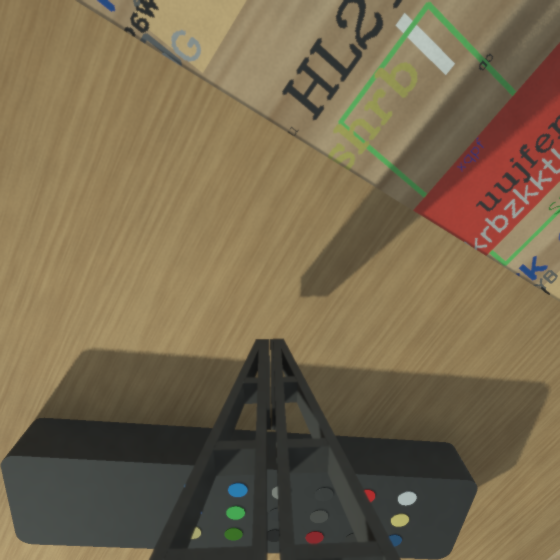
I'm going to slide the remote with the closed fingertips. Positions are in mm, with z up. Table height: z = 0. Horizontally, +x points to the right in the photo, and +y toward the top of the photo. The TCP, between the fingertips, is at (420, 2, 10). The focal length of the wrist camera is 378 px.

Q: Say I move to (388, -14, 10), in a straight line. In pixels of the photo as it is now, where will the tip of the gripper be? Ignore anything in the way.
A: (179, 387)

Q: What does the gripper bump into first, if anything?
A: Nothing

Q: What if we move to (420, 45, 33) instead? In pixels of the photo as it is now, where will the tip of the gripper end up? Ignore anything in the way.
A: (268, 239)

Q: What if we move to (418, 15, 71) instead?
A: (262, 475)
